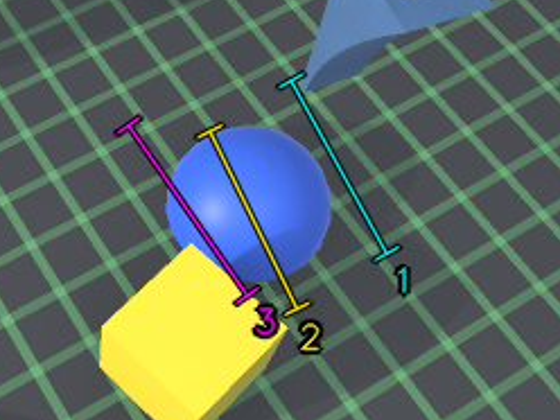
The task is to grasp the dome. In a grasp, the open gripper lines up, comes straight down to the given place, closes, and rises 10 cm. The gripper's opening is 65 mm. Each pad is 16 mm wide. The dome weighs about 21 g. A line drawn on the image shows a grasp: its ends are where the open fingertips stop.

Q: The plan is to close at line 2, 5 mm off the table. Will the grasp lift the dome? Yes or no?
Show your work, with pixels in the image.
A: Open fingertips: [210, 131] and [297, 308]
Way in: clear.
The fingers overlap it by 21 mm from their tips.
Width at the pads: 49 mm
Once gripped, the pads press on it about 15° from head-on.
Weight: about 21 g
Center of mass: [252, 192], 2 mm horizontally from the middle of where it's gripped
The pads can hold that.
Answer: Yes
